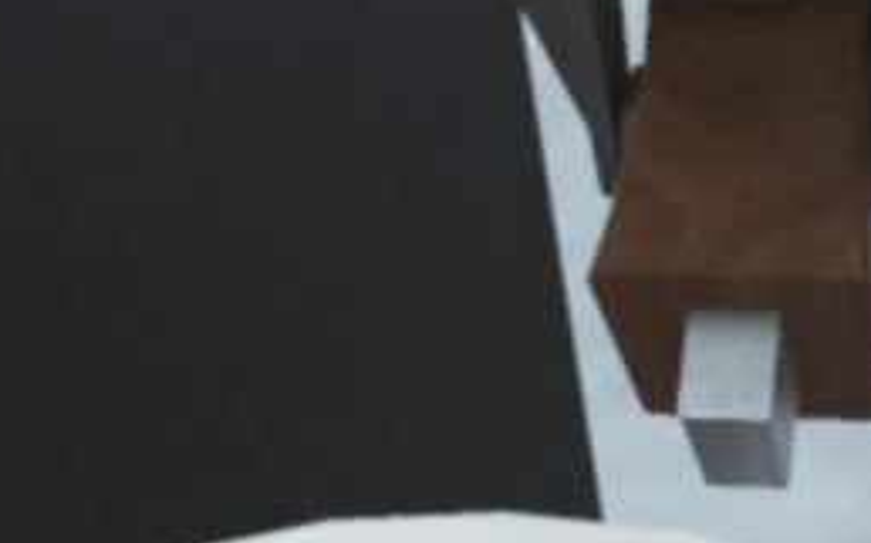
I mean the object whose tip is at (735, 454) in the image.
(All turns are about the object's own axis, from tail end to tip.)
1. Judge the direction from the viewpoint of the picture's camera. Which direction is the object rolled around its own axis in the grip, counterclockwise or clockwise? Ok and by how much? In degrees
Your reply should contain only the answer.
0°

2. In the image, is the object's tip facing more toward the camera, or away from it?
toward
